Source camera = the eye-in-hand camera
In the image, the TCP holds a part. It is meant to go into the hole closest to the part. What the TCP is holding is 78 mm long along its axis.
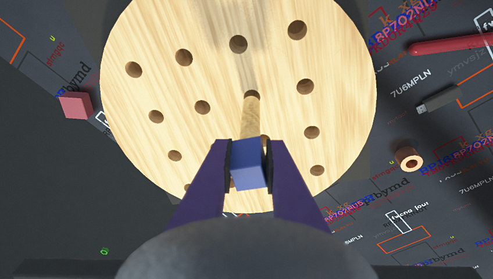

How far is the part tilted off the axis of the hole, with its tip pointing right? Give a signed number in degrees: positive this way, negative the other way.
-2
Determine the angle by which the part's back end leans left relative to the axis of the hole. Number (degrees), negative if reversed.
-2
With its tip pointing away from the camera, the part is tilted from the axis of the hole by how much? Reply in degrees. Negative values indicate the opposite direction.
-3
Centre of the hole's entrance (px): [251, 97]
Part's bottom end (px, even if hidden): [251, 103]
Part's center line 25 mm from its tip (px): [250, 121]
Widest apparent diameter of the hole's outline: 17 px
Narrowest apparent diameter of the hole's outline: 15 px
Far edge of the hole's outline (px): [251, 105]
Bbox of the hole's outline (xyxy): [243, 89, 260, 105]
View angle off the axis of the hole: 25°
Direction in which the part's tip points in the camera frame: [0.03, -0.60, 0.80]
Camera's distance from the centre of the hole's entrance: 21.1 cm
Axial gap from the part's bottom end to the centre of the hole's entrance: 9.8 mm
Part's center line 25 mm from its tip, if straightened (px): [249, 119]
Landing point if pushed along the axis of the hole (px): [251, 97]
